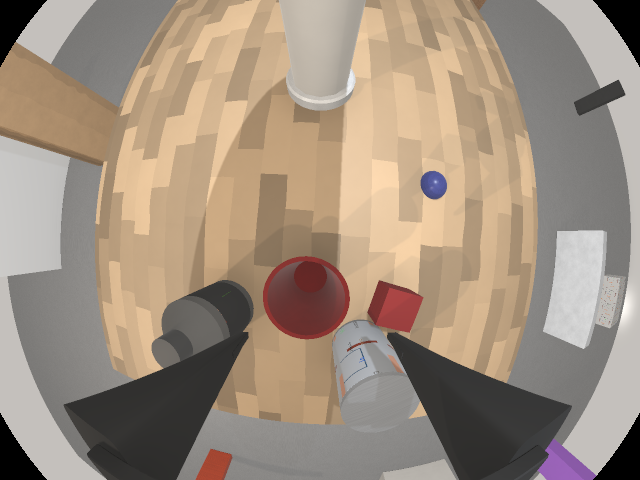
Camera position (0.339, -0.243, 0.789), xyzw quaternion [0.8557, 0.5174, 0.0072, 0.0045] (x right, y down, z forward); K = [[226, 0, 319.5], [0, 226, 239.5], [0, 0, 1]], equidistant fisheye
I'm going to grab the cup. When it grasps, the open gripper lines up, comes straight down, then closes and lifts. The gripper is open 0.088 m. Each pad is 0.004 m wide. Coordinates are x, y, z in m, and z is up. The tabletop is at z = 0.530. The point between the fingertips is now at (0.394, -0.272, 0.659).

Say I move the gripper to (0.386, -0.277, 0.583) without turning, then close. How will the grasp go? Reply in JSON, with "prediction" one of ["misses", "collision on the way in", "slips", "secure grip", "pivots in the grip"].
{"prediction": "secure grip"}
